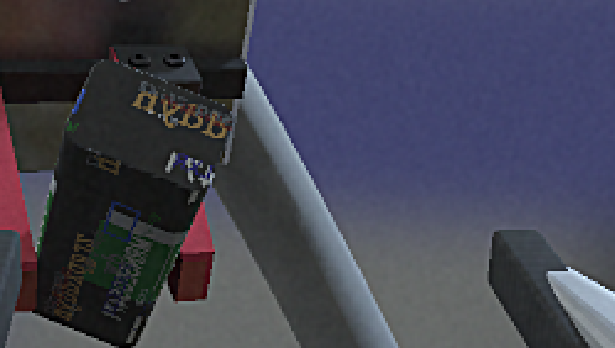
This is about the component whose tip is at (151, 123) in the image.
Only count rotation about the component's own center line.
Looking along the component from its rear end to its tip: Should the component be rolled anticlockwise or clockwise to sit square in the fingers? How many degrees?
clockwise, 28°
